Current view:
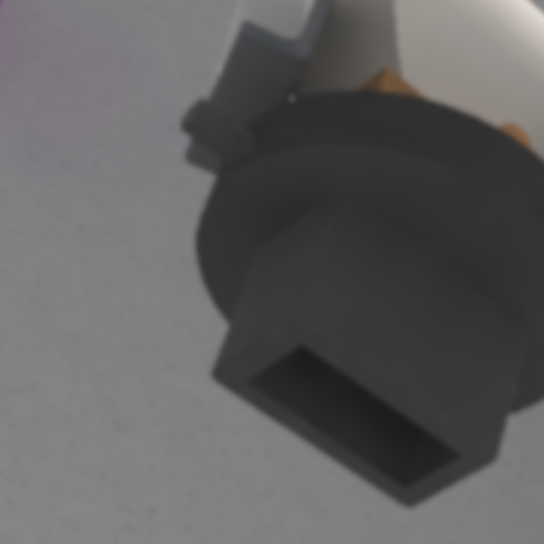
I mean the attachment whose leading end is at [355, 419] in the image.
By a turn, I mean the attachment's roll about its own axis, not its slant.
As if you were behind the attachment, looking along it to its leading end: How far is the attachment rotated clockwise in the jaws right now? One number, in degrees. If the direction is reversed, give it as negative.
-19.0

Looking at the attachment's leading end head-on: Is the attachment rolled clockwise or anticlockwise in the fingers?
Clockwise

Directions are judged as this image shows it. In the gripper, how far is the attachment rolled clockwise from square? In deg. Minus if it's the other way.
19.0
